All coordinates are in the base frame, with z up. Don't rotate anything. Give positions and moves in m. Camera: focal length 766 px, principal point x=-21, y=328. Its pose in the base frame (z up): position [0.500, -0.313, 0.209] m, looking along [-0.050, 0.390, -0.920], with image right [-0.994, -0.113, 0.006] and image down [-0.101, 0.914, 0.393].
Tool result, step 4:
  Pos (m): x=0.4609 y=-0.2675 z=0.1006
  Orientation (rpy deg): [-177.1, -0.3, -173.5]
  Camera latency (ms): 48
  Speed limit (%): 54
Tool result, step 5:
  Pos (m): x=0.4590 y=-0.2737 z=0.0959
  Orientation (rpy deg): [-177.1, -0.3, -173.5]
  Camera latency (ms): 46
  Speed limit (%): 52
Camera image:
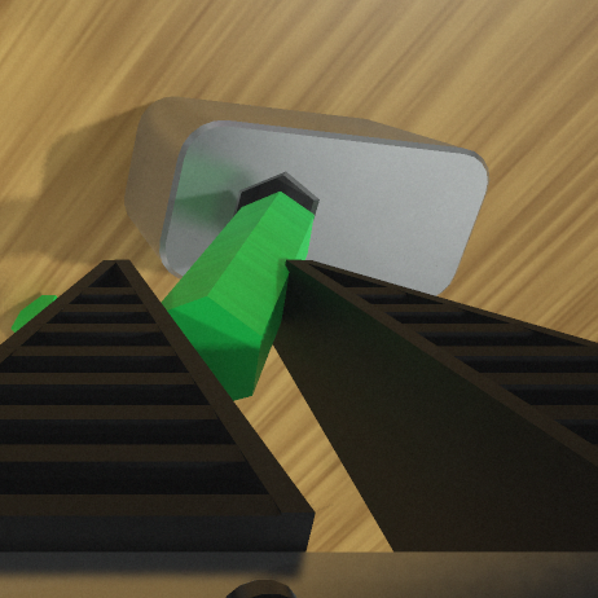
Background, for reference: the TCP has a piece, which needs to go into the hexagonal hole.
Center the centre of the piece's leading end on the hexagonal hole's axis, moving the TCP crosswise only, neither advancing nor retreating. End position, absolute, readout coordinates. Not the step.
x=0.4549 y=-0.2736 z=0.0959
